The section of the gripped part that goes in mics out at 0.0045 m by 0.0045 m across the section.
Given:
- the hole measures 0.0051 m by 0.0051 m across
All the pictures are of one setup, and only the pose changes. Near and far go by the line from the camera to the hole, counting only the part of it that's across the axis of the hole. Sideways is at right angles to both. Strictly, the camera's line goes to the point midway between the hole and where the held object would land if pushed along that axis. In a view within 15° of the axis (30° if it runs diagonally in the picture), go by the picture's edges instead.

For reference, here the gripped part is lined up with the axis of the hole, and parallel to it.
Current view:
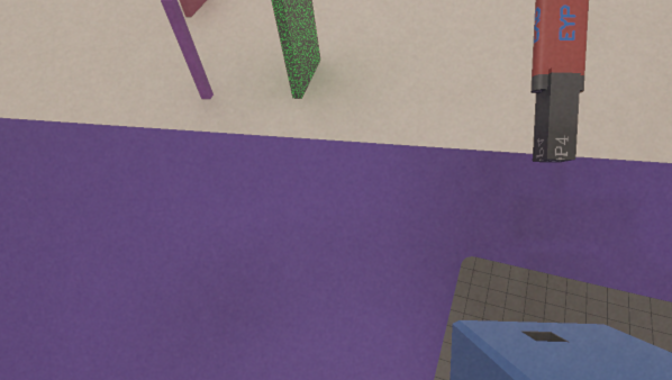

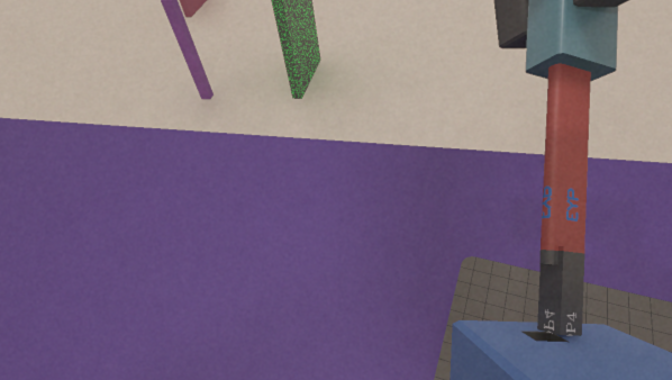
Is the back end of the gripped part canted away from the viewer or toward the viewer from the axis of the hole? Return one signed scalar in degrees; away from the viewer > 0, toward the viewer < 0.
+8.5
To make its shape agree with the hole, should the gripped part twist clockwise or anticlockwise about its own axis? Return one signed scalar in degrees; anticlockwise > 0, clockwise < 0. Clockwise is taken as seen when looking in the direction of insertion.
-17.2
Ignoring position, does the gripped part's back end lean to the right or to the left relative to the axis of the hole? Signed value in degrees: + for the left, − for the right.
+0.6
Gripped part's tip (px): (559, 332)
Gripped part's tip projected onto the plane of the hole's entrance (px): (558, 336)
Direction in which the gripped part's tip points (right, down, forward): [-0.09, 0.99, -0.09]

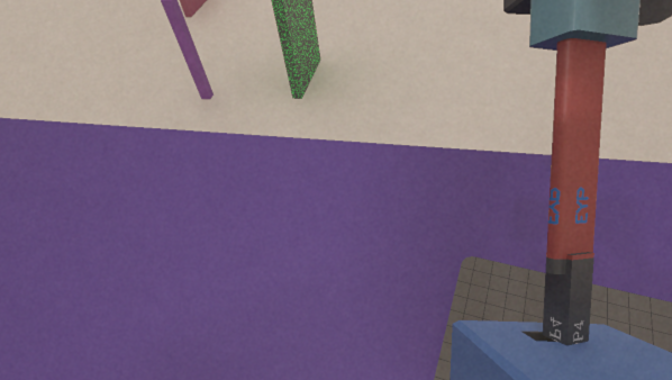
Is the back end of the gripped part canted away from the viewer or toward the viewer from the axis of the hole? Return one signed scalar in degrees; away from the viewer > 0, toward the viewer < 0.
-4.9
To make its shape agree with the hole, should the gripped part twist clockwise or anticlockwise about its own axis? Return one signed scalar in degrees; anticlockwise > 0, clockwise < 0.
-20.0
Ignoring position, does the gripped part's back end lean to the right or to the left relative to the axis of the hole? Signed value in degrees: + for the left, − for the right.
0.0
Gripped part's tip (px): (564, 338)
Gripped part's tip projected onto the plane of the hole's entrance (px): (564, 341)
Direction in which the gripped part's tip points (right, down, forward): [0.02, 0.99, 0.12]

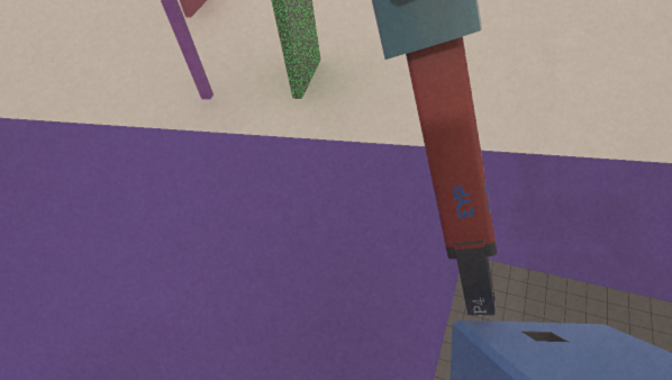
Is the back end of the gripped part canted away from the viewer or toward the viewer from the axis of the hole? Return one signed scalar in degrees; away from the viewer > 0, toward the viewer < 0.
-24.1
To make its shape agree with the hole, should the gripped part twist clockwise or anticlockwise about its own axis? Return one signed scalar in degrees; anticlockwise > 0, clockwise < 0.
+24.2
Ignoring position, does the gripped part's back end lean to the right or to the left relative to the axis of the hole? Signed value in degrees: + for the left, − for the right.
+8.7
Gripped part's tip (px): (481, 307)
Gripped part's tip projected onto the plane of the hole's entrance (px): (481, 324)
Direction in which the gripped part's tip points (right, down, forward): [0.29, 0.90, 0.34]

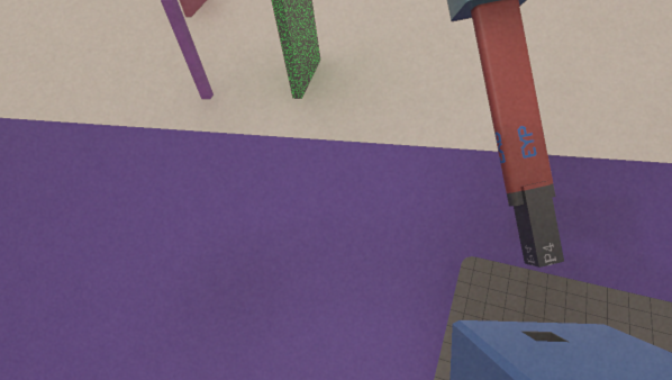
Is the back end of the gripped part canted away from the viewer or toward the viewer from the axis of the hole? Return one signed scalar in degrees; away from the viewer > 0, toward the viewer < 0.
-7.4
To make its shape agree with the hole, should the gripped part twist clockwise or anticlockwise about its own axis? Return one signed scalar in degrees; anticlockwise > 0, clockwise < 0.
-3.8
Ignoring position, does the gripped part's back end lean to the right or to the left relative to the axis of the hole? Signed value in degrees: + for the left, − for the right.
+12.0
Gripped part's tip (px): (543, 262)
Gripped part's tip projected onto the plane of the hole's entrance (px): (540, 327)
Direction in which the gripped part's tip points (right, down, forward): [0.22, 0.98, 0.05]

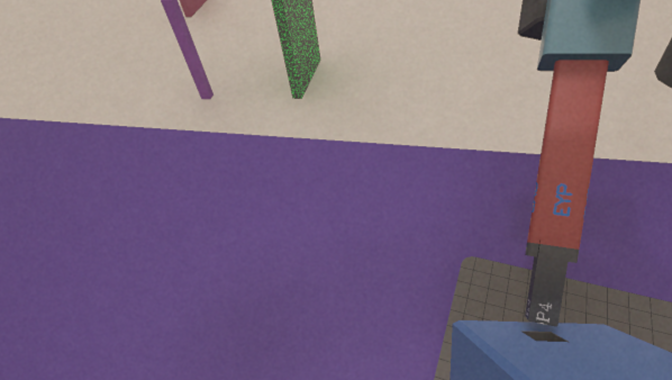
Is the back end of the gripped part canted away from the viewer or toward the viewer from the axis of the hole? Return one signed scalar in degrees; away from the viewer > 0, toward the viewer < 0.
+4.2
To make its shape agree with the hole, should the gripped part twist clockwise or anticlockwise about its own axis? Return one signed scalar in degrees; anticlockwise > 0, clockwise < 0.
+20.4
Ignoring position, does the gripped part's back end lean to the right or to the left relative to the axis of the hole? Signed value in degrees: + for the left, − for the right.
-5.1
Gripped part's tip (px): (540, 321)
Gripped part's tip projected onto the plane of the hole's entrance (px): (540, 329)
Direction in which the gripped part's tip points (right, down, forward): [-0.14, 0.99, 0.02]

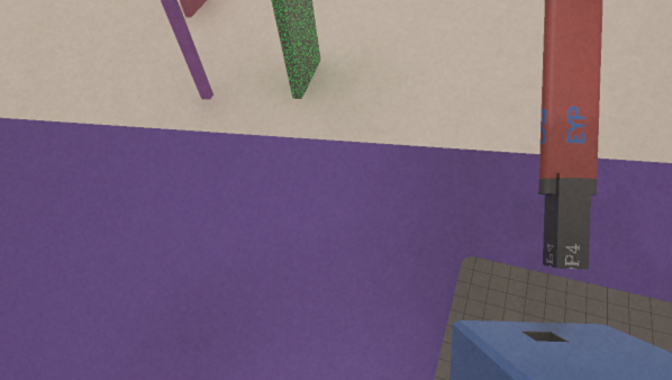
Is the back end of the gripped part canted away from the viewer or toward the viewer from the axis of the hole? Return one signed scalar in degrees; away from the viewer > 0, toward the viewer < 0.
+2.0
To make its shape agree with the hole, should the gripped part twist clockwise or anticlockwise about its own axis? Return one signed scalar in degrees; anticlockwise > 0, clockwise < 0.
+4.7
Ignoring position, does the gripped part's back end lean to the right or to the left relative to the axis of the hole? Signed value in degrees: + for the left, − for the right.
+1.1
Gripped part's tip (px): (564, 267)
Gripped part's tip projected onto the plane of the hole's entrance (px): (560, 346)
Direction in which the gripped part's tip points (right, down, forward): [-0.03, 1.00, 0.01]

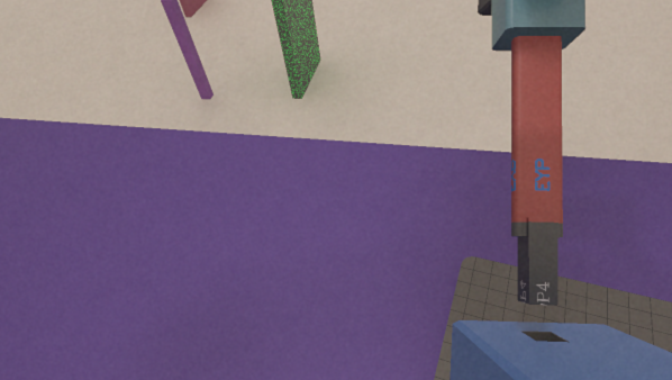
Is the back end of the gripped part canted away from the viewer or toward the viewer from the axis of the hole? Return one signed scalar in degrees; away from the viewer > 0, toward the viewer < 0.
+5.4
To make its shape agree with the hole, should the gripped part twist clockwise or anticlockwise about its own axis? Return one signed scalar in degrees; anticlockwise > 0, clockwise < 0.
+3.4
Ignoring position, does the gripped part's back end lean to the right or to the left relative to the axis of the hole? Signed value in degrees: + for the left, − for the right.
+2.9
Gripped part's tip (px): (537, 303)
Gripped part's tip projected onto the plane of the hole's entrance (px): (535, 334)
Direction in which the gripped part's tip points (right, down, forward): [-0.03, 1.00, -0.06]
